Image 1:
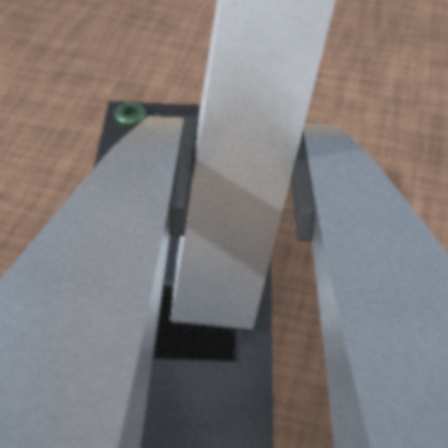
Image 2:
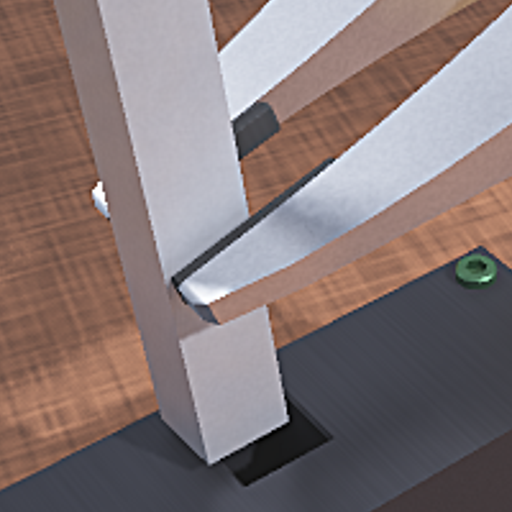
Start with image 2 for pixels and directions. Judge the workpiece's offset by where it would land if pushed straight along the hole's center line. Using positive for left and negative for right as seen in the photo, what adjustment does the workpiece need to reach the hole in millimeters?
-4.7 mm

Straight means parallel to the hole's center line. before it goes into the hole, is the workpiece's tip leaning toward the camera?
yes

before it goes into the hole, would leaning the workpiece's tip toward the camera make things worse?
yes

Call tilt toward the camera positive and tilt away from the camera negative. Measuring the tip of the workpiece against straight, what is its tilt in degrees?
+5°

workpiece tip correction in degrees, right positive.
-3

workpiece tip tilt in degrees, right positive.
3
